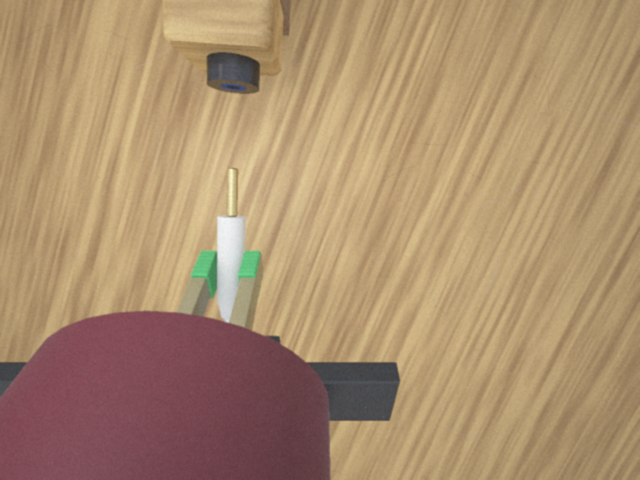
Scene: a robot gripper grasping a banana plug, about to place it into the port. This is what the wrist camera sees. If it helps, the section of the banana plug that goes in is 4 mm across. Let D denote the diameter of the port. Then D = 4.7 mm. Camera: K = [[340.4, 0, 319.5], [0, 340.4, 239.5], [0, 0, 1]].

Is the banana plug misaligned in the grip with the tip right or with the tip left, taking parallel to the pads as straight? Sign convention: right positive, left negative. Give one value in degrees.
4
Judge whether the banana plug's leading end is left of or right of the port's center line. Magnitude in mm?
0 mm
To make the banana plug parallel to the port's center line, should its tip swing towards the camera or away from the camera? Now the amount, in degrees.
0°
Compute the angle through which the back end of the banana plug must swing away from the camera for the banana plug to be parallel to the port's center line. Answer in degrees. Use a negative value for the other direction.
0
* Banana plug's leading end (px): (232, 167)
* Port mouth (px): (233, 87)
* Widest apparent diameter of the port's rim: 14 px
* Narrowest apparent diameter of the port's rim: 3 px
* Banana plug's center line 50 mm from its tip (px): (230, 298)
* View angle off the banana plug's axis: 89°
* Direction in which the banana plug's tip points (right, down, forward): [0.06, -0.98, -0.17]
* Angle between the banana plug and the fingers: 63°
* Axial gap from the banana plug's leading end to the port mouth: 28 mm
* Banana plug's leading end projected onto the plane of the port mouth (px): (234, 87)
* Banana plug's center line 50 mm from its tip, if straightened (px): (230, 298)
